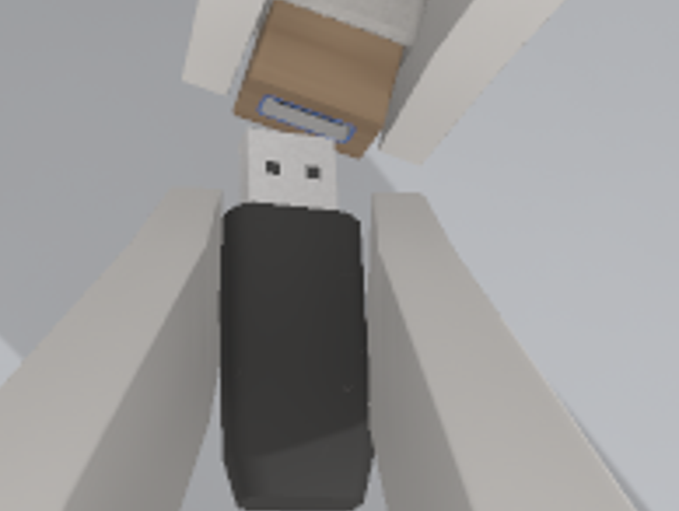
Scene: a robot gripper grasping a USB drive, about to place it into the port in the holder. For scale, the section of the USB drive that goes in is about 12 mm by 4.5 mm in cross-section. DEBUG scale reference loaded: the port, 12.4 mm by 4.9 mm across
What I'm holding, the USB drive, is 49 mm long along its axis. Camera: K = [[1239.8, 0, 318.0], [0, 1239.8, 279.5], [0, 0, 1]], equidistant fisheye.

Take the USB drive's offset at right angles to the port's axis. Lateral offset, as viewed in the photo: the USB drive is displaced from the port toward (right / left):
Left
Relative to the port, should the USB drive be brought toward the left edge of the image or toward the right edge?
It should be brought toward the right edge.
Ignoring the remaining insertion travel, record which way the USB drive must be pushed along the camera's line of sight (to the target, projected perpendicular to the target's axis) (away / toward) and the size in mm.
Away, 2 mm
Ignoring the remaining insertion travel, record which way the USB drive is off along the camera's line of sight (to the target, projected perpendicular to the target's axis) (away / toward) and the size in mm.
Toward, 2 mm
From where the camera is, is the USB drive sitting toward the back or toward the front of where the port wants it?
front
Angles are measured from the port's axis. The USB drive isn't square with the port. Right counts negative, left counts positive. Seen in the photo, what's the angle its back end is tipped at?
-16°
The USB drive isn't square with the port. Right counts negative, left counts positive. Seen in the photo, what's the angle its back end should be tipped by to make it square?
16°
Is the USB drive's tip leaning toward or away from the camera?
It's leaning away from the camera.
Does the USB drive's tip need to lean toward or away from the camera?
It needs to lean toward the camera.
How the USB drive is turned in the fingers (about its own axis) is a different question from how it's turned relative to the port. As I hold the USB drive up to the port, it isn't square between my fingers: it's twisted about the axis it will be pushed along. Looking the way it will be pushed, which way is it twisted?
Clockwise
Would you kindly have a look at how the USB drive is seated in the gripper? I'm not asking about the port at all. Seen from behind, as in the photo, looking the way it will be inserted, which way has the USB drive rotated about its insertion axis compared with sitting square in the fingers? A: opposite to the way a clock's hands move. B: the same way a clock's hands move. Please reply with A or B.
B
